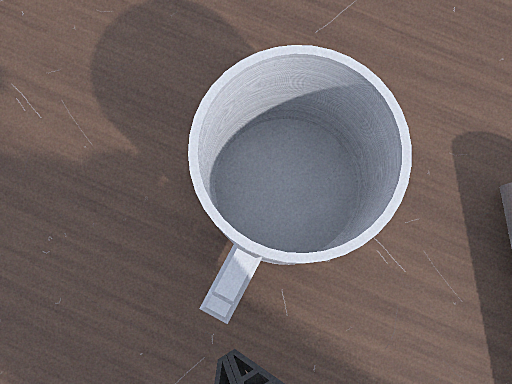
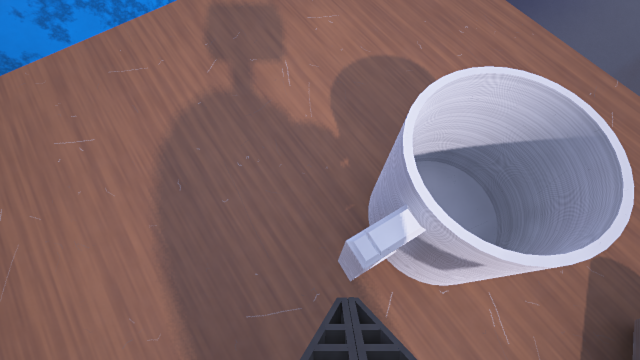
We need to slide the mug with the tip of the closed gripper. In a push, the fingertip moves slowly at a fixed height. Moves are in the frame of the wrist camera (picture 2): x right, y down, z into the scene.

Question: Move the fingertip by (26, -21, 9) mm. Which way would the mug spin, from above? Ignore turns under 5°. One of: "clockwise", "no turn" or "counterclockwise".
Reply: no turn

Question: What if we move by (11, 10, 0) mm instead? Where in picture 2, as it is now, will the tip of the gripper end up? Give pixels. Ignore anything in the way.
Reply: (377, 338)

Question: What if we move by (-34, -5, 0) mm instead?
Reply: (251, 295)
